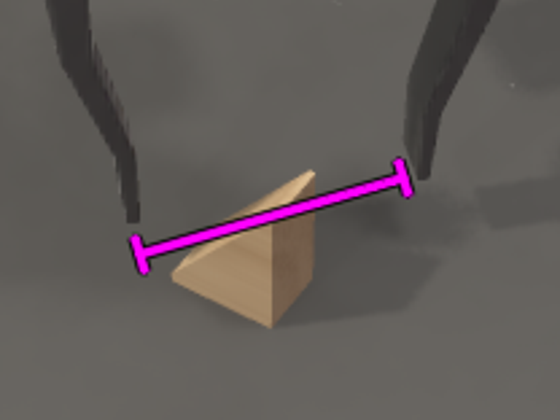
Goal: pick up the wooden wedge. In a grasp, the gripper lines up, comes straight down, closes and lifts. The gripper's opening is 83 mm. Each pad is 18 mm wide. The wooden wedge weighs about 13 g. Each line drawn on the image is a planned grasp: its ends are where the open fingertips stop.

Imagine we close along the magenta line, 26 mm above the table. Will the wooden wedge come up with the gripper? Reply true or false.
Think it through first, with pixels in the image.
Open fingertips: [139, 254] and [403, 177]
Way in: clear.
The fingers overlap it by 19 mm from their tips.
Width at the pads: 29 mm
Once gripped, the pads press on it about 15° from head-on.
Weight: about 13 g
Center of mass: [256, 250], 7 mm horizontally from the middle of where it's gripped
The pads can hold that.
Answer: true
